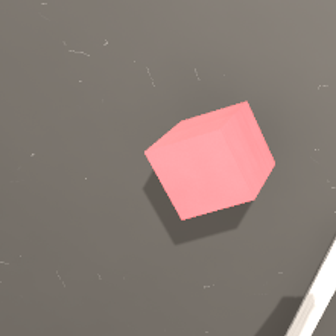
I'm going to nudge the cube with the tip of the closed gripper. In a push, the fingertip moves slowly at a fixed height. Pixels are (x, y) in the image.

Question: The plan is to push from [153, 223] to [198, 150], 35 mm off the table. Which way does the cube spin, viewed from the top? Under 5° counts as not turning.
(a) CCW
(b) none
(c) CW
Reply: c
